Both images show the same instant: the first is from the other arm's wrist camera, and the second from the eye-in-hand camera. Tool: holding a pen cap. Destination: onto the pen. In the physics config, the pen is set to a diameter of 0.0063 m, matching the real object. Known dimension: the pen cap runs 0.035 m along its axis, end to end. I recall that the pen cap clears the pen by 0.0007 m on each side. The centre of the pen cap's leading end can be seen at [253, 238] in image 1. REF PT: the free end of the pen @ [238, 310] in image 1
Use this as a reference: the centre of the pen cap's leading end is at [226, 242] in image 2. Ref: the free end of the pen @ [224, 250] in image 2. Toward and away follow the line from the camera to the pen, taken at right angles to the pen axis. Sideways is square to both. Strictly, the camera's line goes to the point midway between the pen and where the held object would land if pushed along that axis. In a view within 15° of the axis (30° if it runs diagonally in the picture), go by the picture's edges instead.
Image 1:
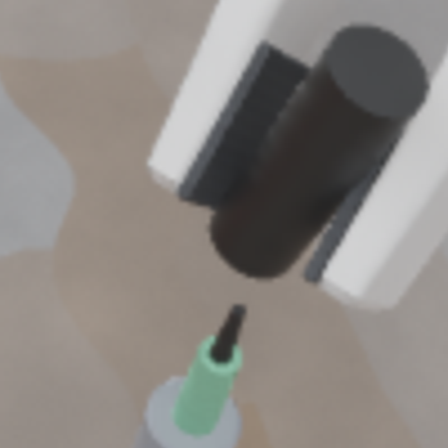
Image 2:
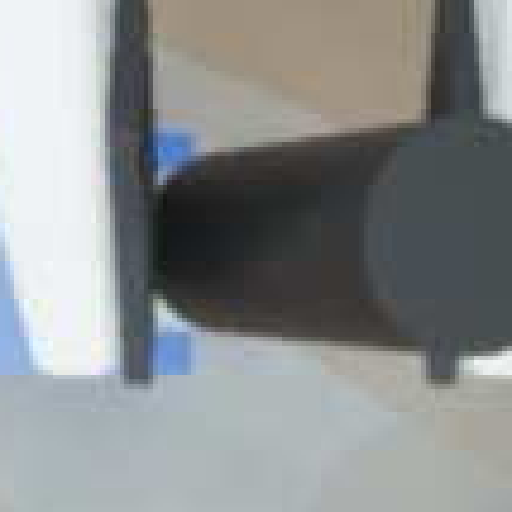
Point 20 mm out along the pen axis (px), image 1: [279, 209]
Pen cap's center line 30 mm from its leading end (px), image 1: [358, 97]
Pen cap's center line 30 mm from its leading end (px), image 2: [430, 238]
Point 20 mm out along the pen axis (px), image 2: [277, 248]
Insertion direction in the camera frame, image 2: [-0.17, -0.12, 0.98]
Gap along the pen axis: 12.5 mm
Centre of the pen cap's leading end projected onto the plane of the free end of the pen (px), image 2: [197, 244]
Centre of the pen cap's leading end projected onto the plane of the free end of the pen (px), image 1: [229, 299]

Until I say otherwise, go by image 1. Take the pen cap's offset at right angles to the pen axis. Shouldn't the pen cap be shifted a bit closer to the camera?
Yes

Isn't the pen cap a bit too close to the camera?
No

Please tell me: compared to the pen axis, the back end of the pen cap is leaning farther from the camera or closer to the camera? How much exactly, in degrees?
Closer, 4°

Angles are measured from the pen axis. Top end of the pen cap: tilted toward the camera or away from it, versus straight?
Toward

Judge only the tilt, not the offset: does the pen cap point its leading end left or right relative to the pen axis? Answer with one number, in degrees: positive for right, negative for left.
-9

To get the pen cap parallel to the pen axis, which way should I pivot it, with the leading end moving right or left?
Right
